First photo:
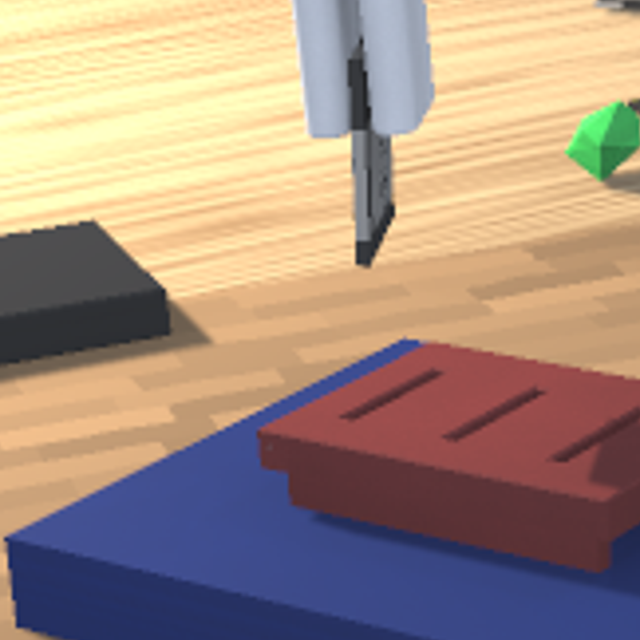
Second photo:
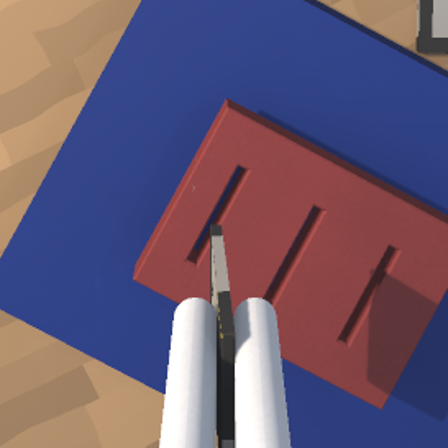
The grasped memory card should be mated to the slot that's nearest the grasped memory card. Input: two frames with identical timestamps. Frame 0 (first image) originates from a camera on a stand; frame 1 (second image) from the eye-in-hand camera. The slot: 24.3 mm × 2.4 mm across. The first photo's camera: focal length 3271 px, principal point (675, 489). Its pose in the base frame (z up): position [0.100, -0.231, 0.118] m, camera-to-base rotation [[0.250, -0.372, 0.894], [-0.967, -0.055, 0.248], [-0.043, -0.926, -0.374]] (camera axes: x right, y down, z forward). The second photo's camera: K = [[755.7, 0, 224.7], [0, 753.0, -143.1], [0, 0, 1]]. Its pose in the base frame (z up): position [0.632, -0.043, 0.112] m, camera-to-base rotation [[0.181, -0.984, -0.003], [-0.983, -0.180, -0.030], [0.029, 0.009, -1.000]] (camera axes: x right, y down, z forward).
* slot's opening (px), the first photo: (395, 393)
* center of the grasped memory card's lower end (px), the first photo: (376, 242)
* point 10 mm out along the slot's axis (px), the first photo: (390, 332)
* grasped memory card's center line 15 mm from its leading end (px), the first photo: (372, 147)
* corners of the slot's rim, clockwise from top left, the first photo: (340, 417), (435, 368), (447, 370), (353, 419)
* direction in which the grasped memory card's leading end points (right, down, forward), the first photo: [0.00, 0.92, 0.39]
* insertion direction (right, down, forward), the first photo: [0.04, 0.93, 0.37]
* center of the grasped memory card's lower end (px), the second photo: (215, 285)
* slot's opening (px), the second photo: (217, 216)
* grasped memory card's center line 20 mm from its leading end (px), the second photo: (222, 357)
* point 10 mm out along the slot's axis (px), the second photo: (218, 238)
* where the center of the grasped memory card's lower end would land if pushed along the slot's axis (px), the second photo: (213, 221)
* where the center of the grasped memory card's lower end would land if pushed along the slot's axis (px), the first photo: (388, 396)
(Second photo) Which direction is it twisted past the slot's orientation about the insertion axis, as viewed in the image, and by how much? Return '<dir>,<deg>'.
counterclockwise,29
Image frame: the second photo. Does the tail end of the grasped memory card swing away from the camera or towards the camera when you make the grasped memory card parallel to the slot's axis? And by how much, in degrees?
1° towards
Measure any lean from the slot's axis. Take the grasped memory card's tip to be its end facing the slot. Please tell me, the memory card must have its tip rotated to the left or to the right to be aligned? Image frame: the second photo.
To the right.
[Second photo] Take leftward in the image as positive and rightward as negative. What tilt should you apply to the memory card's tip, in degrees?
-2°
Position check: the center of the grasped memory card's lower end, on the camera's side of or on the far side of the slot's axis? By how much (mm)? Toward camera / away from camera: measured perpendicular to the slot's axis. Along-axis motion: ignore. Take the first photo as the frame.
1.0 mm to the camera's side
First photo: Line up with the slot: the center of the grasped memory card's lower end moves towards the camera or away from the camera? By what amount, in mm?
1.0 mm away
